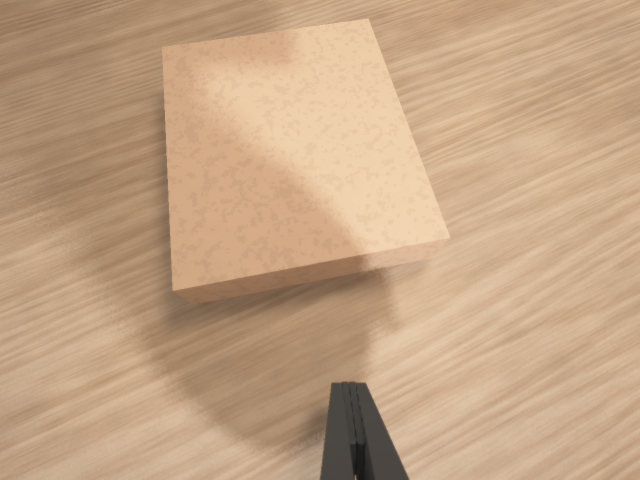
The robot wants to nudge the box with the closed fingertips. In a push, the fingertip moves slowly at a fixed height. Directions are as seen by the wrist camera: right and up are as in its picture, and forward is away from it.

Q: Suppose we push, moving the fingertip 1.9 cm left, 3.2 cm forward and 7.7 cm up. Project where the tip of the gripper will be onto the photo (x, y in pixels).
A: (299, 187)

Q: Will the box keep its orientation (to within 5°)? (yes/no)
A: yes

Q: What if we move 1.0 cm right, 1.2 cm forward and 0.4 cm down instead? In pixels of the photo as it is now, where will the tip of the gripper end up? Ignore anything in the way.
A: (373, 392)
